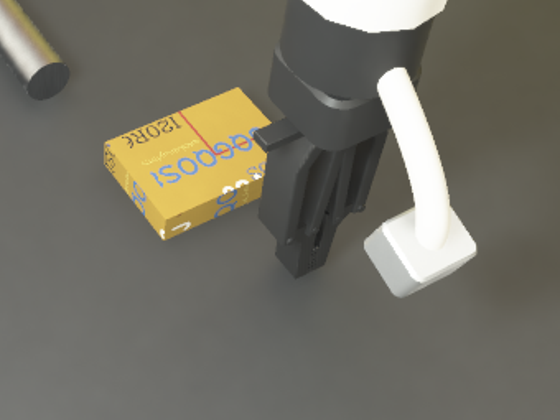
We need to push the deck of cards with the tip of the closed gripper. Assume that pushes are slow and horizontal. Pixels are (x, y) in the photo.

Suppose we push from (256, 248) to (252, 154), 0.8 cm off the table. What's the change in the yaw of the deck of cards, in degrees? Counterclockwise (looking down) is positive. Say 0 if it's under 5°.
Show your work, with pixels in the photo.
In the photo, it goes mostly up.
The center of mass is at (202, 161).
The push's line passes right of the center of mass.
Pushing up, right of the center of mass, turns it counterclockwise.
Answer: 30
